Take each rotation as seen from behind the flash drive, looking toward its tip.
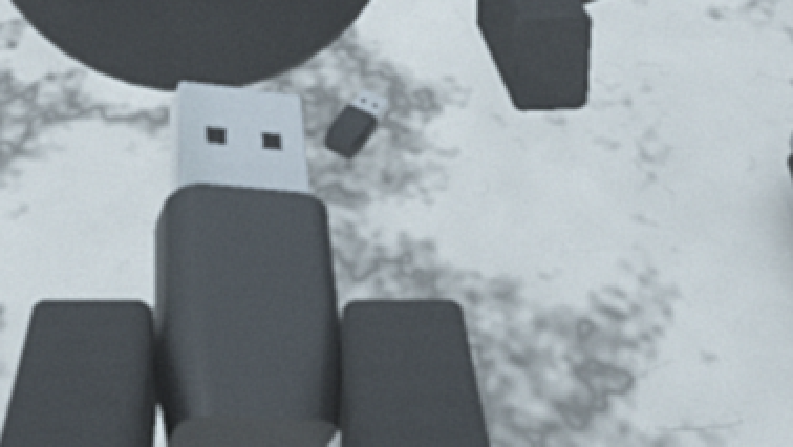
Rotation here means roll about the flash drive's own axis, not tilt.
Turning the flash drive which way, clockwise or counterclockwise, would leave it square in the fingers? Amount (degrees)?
Counterclockwise, 15.5°
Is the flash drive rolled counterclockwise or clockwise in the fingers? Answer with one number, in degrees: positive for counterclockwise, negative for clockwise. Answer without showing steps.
-15.5
